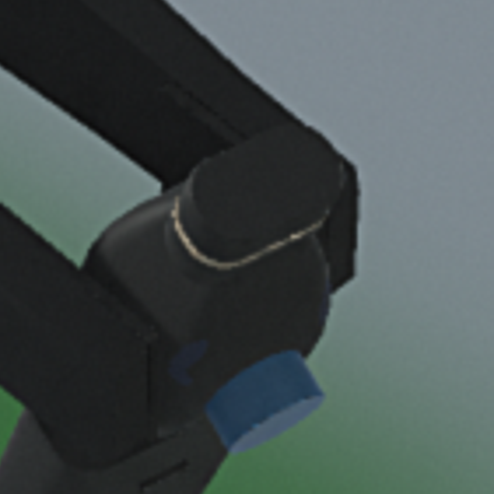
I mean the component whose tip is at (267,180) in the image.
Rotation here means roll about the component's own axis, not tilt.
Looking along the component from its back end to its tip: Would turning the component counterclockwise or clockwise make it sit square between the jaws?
Clockwise

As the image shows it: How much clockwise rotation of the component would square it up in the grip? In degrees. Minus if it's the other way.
-11

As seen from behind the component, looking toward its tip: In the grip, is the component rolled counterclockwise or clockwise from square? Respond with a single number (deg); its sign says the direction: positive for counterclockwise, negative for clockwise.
11

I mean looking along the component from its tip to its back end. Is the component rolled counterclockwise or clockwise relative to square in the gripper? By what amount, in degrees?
11° clockwise
